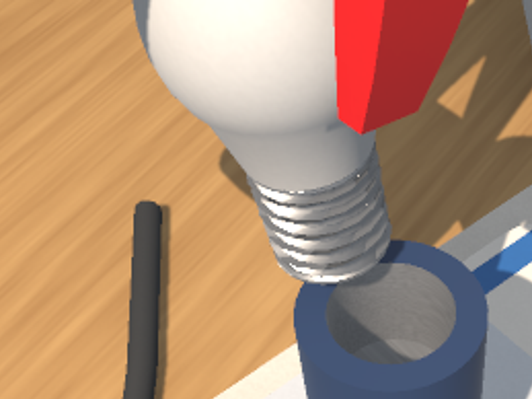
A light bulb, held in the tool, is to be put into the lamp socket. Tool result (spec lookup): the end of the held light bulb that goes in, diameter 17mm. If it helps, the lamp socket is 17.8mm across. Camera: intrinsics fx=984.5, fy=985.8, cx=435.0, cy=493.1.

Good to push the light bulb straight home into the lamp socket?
Not yet. Tilt the light bulb's top 6 degrees right, pivoting on its lower end. Move the light bulb 7.1 mm right and 10.4 mm closer to the camera. Then push it straight in.
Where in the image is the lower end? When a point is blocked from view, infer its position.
[332, 241]
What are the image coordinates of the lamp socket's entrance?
[391, 311]
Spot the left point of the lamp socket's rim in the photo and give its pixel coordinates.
[325, 316]
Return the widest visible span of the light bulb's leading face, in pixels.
111 px
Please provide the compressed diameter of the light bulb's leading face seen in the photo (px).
80 px
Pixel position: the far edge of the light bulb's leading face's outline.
[330, 202]
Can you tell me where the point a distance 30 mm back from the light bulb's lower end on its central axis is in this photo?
[281, 47]
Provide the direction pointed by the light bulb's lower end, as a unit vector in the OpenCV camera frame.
[0.10, 0.50, 0.86]
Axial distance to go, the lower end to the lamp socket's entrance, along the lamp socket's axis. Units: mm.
3.2 mm
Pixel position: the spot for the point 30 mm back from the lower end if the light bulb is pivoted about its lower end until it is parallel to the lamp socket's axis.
[310, 48]
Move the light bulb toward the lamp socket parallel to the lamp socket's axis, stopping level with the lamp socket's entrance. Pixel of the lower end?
[334, 258]
